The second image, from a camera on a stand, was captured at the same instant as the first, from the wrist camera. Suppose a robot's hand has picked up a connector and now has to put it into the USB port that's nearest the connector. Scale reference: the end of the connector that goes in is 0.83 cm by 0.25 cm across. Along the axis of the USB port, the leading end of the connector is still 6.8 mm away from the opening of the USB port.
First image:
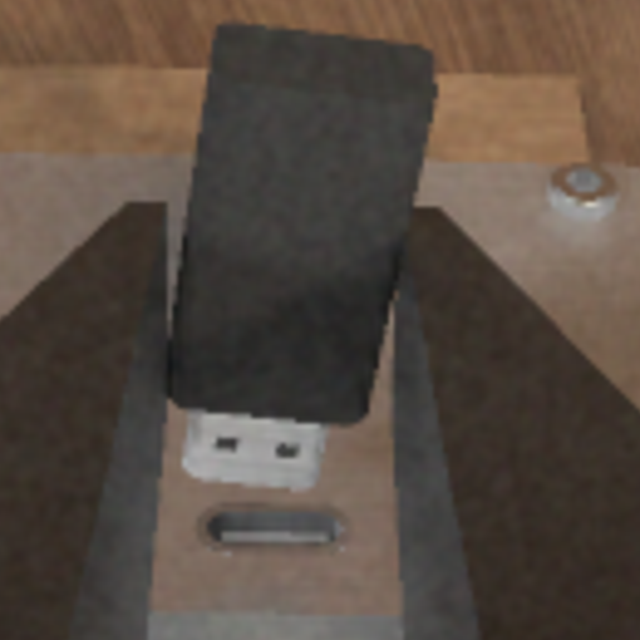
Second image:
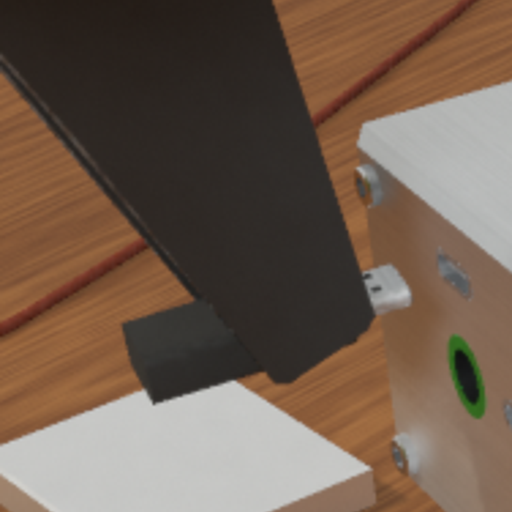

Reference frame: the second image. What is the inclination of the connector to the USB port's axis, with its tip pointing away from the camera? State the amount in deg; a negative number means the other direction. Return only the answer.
-8
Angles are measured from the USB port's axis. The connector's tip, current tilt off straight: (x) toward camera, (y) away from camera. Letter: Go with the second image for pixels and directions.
x
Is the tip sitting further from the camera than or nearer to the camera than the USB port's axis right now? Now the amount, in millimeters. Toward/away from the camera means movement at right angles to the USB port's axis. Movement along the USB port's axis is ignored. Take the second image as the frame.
nearer, 2.0 mm
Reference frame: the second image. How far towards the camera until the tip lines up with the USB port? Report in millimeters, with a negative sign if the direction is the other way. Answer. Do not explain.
-2.0
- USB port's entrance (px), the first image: (274, 528)
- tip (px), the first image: (250, 472)
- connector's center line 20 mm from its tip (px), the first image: (297, 214)
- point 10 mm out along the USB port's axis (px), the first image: (276, 418)
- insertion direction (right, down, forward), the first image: [-0.02, 0.70, 0.71]
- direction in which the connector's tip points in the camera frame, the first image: [-0.15, 0.73, 0.67]
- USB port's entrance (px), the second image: (453, 274)
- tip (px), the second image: (402, 284)
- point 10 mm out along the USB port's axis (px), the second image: (372, 299)
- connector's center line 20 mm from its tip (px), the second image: (228, 336)
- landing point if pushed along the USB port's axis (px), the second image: (457, 266)
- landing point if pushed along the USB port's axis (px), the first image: (249, 546)
